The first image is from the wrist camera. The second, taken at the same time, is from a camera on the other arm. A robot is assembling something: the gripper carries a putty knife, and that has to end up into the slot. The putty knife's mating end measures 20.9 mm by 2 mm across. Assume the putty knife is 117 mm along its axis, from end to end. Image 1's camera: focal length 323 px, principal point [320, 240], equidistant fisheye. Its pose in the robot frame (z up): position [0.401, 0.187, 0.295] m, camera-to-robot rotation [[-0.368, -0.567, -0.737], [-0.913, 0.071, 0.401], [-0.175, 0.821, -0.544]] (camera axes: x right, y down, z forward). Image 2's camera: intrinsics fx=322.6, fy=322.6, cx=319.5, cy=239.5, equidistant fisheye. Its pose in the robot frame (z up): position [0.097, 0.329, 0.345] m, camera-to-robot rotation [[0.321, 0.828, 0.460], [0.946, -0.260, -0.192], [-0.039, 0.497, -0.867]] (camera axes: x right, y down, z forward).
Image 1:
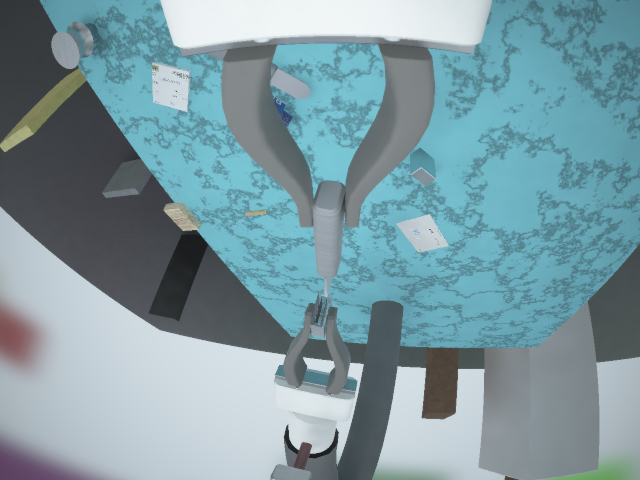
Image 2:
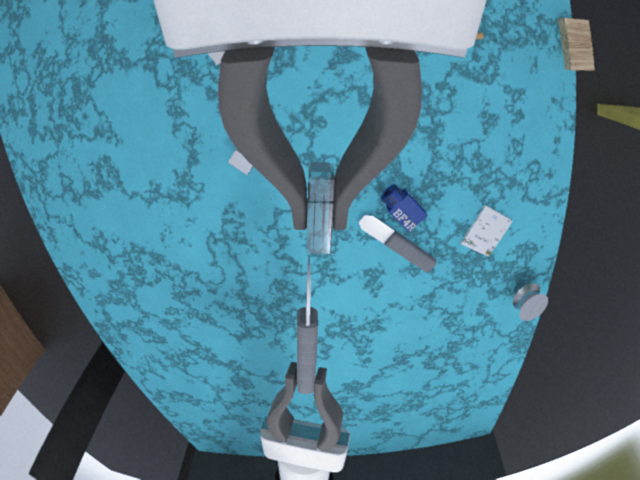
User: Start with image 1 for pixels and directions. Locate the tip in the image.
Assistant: [329, 287]
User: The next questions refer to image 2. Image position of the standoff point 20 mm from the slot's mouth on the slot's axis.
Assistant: [316, 272]
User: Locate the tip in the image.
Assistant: [309, 260]
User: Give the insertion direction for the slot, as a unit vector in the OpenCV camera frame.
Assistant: [0.04, -0.89, -0.45]
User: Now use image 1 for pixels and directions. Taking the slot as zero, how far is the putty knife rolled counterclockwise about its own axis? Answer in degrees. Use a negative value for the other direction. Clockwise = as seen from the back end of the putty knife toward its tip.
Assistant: -1
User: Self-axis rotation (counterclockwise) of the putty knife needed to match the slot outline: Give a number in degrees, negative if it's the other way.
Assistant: 1
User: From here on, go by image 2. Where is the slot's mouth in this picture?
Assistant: [317, 239]
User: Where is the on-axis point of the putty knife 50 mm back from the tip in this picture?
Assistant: [307, 324]
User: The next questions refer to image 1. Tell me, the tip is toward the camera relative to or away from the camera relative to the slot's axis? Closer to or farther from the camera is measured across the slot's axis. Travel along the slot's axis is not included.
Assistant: away
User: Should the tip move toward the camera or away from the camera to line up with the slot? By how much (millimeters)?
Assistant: toward, 10.8 mm
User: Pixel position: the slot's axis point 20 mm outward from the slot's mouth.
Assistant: [320, 301]
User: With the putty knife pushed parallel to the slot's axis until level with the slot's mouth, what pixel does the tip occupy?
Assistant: [329, 296]
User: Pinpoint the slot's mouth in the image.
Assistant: [321, 309]
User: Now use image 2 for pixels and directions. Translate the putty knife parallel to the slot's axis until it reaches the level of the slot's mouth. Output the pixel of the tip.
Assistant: [310, 229]
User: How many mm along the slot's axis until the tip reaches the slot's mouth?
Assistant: 19.8 mm
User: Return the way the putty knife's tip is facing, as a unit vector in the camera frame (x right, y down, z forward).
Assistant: [0.04, -0.89, -0.45]
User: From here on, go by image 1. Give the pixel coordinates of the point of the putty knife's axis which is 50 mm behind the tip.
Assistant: [329, 259]
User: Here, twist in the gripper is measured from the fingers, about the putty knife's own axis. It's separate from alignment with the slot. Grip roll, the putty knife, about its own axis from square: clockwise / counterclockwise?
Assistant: clockwise
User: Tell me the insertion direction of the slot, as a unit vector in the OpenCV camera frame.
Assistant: [0.03, 0.51, 0.86]
